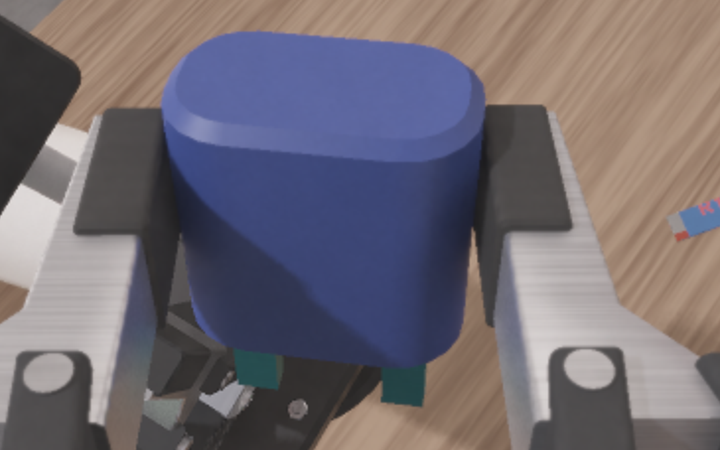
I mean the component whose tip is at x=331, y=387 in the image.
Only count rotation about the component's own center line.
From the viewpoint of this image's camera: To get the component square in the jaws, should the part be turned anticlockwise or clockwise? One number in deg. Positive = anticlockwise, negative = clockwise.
9.1
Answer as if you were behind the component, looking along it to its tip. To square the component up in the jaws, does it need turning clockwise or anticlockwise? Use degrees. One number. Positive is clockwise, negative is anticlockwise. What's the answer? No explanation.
-9.1
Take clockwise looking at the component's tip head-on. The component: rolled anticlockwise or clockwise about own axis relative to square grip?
anticlockwise
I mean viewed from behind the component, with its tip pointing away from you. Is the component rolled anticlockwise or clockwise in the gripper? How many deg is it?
9.1° clockwise
